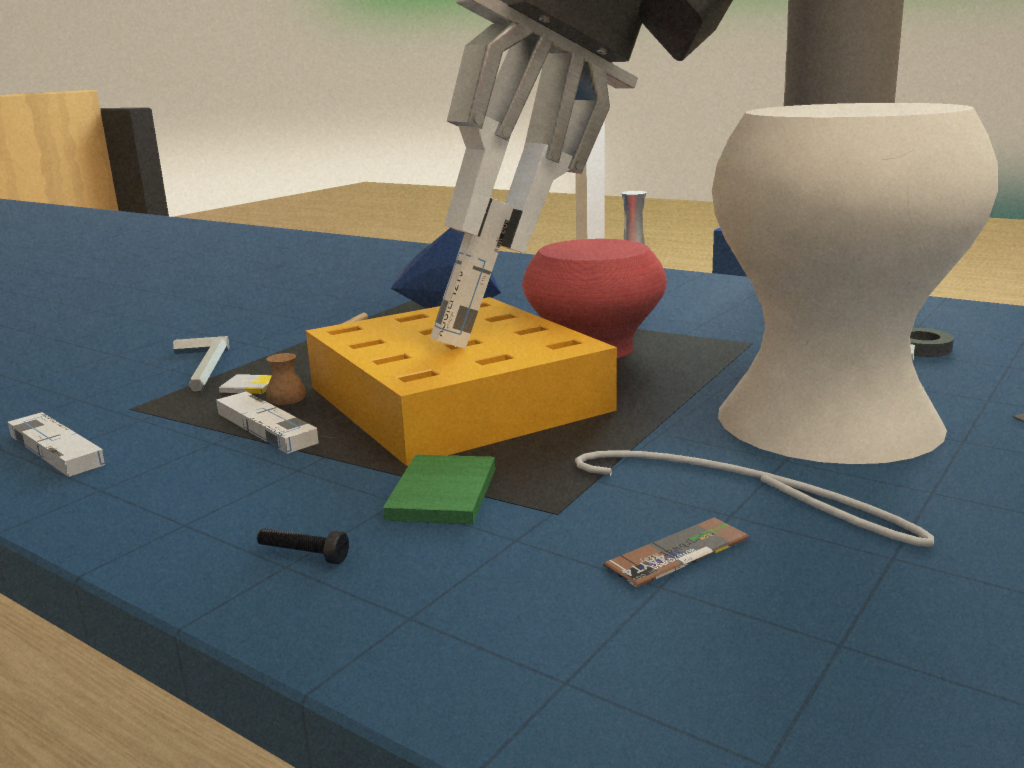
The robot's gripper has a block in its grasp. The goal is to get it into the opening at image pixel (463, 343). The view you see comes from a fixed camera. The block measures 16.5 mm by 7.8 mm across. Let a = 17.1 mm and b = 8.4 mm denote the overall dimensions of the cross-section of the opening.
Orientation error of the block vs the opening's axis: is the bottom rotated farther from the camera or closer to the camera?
closer

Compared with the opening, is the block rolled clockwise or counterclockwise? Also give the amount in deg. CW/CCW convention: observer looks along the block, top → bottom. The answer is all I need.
clockwise, 1°

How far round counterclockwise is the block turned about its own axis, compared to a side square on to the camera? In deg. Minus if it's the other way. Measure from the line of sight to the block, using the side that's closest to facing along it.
+30

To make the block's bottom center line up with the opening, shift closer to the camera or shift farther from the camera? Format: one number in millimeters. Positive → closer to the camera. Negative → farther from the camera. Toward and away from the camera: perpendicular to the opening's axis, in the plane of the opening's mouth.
-9.2

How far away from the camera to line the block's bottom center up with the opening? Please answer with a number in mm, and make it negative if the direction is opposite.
+9.2

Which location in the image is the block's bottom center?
(447, 343)

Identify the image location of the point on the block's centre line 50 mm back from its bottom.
(480, 245)

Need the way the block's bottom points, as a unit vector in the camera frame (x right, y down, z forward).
[-0.33, 0.94, 0.11]

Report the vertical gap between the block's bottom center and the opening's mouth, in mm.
3.6 mm

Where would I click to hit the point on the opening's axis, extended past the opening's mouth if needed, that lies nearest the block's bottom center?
(463, 337)

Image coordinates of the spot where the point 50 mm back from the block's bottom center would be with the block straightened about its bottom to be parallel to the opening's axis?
(441, 241)

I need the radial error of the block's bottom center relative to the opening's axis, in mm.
12.1 mm

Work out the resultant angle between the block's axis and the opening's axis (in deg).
25°
